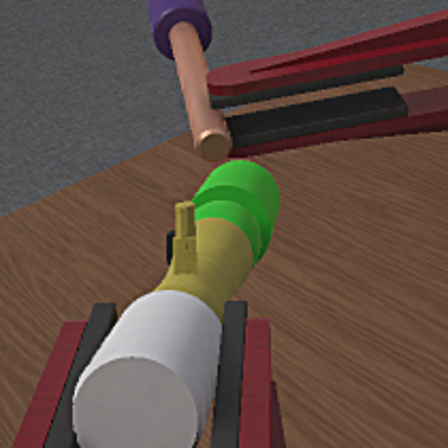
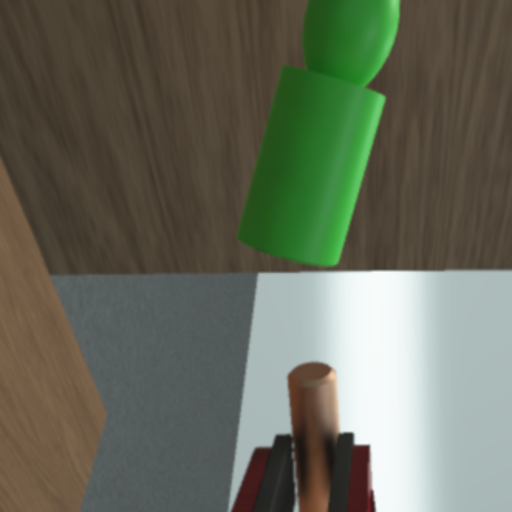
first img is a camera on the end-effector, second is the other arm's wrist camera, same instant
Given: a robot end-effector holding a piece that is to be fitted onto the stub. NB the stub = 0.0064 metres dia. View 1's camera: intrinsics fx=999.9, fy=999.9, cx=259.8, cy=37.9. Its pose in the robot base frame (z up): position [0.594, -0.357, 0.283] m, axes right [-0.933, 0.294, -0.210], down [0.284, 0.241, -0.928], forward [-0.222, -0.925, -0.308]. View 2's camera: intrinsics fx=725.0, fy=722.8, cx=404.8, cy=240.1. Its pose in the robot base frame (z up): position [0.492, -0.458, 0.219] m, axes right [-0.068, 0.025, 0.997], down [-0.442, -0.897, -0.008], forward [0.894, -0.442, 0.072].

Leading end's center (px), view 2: x=287, y=250
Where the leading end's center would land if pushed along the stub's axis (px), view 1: x=227, y=152
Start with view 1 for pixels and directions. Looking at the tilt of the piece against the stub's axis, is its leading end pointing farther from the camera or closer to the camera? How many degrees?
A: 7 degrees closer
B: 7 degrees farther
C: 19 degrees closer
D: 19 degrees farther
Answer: D
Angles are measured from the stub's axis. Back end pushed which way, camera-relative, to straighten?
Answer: Away from the camera.
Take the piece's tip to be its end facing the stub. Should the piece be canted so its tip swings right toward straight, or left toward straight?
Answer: Left
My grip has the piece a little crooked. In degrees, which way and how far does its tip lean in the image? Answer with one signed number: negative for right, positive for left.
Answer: -9°
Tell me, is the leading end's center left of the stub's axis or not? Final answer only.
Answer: No
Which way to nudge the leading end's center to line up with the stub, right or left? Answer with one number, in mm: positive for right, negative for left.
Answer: -2
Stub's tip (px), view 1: x=214, y=146
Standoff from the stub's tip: 17 mm
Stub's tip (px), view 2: x=311, y=370
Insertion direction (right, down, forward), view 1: [-0.16, -0.32, 0.93]
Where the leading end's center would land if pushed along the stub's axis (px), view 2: x=297, y=378
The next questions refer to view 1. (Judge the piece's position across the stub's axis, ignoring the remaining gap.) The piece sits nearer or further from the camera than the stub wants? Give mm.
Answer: Further, 2 mm.
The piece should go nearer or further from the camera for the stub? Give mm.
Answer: Nearer, 2 mm.
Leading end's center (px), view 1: x=241, y=199
